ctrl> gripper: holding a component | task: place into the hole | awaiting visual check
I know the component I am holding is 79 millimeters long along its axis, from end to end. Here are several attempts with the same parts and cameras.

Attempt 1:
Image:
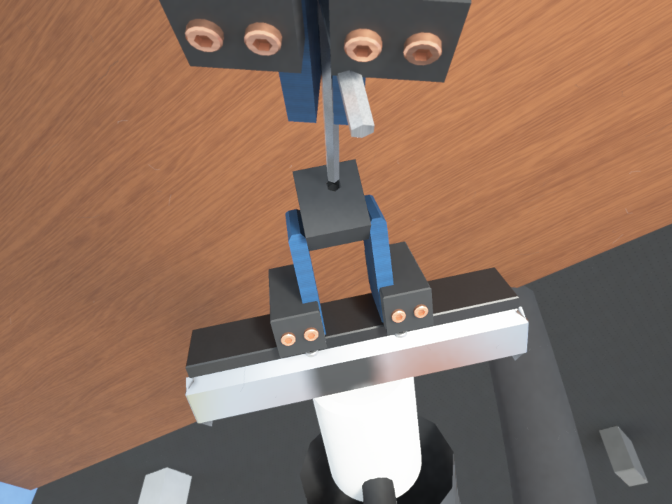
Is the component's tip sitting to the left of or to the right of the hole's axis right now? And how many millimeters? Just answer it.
0.0 mm

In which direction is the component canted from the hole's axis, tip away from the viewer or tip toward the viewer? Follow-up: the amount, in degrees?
0°

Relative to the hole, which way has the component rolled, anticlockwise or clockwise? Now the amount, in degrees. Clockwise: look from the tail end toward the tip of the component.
0°
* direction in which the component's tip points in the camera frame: [0.01, 0.26, 0.97]
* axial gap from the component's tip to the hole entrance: 5.6 mm

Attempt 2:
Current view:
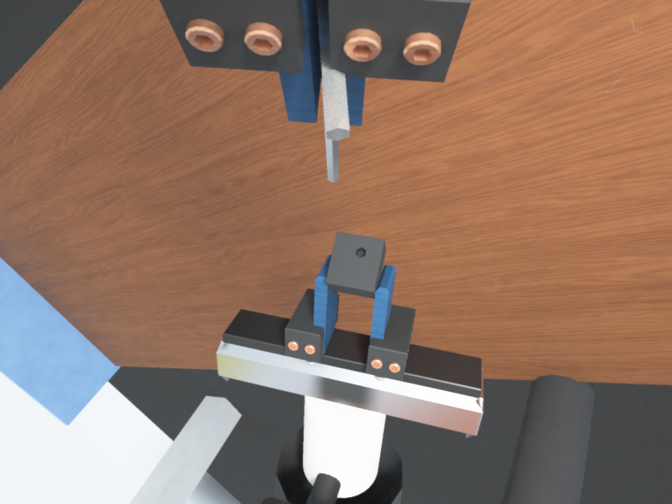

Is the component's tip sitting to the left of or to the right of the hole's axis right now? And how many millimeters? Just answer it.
0.8 mm left

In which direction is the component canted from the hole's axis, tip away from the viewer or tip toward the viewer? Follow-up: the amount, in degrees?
3° away

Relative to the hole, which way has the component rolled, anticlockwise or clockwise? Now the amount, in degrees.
16° anticlockwise
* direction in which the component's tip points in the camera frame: [0.01, 0.26, 0.97]
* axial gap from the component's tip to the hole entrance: 62.0 mm

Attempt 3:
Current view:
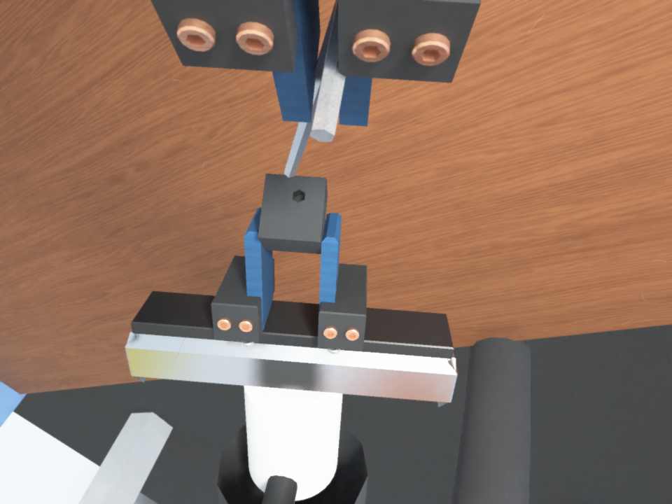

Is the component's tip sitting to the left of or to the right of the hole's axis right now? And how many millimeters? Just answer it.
1.1 mm left

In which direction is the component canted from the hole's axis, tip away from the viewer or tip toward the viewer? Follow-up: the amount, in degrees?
4° away

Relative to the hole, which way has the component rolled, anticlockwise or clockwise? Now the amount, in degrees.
5° clockwise
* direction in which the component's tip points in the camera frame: [-0.22, 0.23, 0.95]
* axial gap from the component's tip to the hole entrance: 16.3 mm

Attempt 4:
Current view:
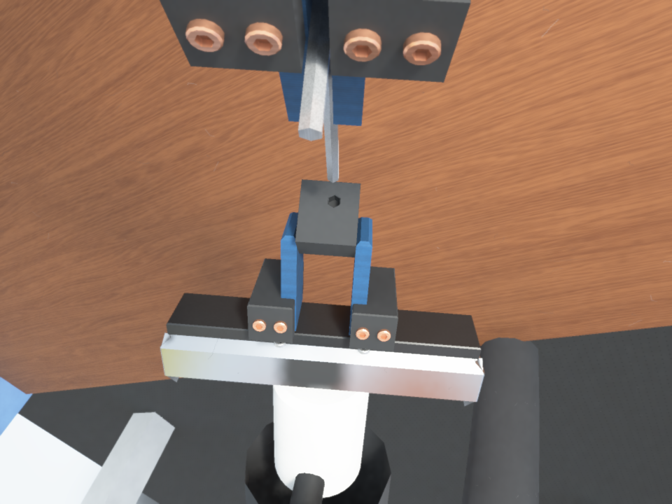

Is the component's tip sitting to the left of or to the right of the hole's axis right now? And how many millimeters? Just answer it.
0.0 mm

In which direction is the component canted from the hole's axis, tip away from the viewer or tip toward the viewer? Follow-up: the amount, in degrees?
0°

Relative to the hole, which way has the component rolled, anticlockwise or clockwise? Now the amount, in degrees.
0°
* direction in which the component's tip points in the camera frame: [0.01, 0.26, 0.97]
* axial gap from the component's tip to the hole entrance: 20.5 mm

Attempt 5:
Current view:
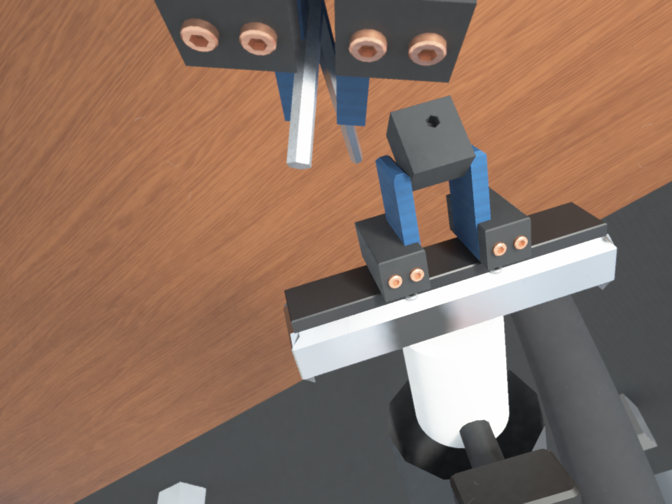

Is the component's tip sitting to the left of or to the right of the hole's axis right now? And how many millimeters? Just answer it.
21.1 mm left

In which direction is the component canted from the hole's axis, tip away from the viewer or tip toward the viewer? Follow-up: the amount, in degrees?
8° away

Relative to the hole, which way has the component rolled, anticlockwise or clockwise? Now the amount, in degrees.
22° clockwise
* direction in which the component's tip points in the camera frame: [0.13, 0.14, 0.98]
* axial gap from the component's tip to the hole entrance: 3.4 mm

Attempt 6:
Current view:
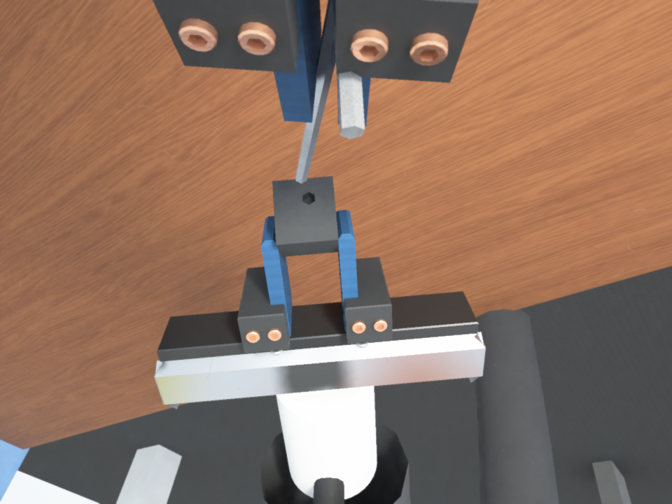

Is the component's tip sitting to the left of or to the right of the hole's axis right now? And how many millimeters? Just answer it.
1.3 mm left

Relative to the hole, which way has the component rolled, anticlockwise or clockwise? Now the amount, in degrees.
2° clockwise
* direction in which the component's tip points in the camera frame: [-0.16, 0.27, 0.95]
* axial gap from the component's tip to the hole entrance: 17.1 mm

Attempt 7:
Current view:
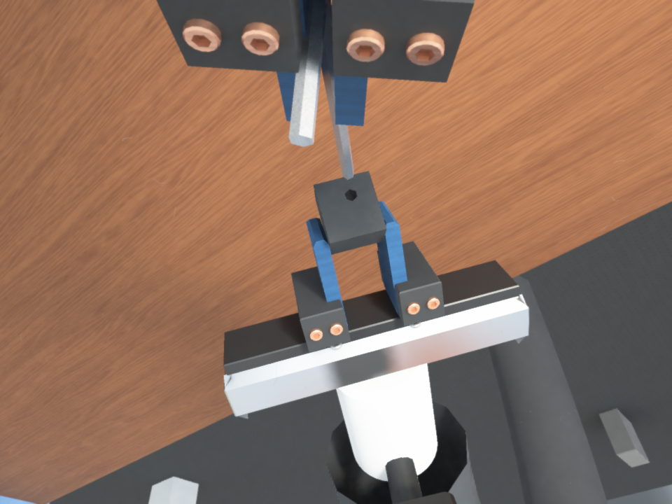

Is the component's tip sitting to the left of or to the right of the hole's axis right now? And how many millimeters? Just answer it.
1.2 mm left

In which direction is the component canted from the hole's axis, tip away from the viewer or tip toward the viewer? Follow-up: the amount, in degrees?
1° away

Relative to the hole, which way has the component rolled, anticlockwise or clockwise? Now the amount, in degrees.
20° clockwise
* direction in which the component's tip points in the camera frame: [0.09, 0.24, 0.97]
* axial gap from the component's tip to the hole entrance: 25.2 mm

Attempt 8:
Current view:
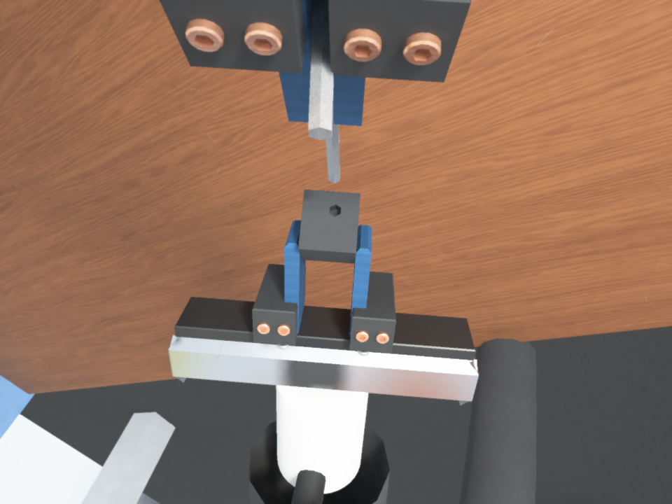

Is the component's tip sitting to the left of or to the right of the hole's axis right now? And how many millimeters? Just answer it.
0.1 mm right

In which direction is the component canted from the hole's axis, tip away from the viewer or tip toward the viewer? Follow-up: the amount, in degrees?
0°

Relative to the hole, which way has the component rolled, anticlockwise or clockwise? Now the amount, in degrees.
3° anticlockwise
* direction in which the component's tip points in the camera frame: [0.02, 0.26, 0.96]
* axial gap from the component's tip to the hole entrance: 29.8 mm
